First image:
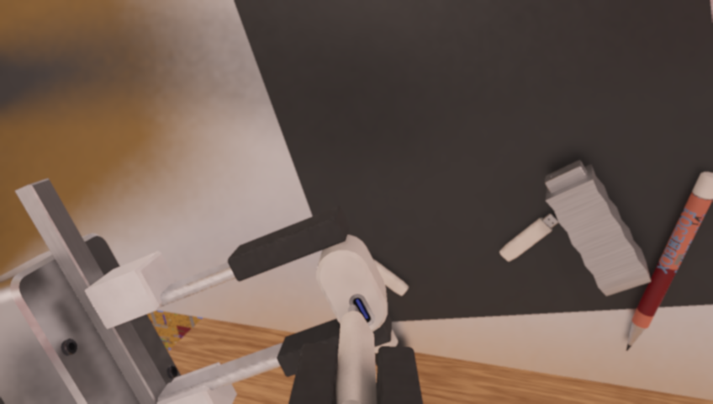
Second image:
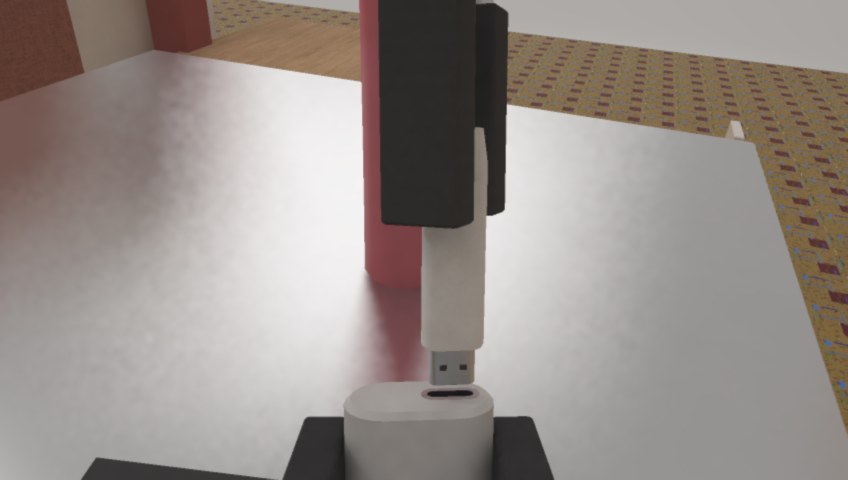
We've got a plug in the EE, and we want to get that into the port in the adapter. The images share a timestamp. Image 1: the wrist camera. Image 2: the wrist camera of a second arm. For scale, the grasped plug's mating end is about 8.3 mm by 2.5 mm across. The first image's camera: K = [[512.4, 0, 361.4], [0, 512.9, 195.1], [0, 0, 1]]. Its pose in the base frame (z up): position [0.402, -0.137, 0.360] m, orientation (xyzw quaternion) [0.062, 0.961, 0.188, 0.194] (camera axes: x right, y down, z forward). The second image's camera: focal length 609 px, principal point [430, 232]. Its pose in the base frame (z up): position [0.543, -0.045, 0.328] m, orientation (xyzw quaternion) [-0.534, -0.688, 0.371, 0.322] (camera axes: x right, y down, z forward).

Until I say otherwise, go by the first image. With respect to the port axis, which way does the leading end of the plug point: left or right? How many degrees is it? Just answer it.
1 degree left

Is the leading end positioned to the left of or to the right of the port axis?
left

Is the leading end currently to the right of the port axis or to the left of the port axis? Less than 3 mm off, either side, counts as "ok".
ok

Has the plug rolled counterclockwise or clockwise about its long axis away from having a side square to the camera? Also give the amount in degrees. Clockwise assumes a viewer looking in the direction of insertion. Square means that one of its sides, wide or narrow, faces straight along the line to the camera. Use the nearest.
31 degrees counterclockwise

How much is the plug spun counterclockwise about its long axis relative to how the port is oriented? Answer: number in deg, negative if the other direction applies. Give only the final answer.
3

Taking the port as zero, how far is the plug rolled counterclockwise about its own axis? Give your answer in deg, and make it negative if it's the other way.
3

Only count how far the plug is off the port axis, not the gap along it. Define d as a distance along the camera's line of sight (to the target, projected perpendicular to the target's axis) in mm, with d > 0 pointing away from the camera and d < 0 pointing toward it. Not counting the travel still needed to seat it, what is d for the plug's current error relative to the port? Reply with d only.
0.7

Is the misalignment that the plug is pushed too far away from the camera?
Yes

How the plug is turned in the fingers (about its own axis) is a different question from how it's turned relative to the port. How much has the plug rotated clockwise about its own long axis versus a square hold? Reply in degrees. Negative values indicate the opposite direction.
-32
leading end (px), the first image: [357, 316]
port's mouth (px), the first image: [361, 310]
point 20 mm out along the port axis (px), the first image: [361, 345]
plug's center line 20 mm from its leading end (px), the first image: [357, 353]
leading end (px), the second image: [451, 382]
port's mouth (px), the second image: [450, 393]
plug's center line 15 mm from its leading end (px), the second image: [452, 301]
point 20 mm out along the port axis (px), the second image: [451, 287]
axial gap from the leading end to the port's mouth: 2.7 mm
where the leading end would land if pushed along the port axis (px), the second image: [451, 396]
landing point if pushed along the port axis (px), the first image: [357, 312]

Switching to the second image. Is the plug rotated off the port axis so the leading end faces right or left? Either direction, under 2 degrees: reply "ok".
ok

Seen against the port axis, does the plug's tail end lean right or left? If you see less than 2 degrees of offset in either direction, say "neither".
neither
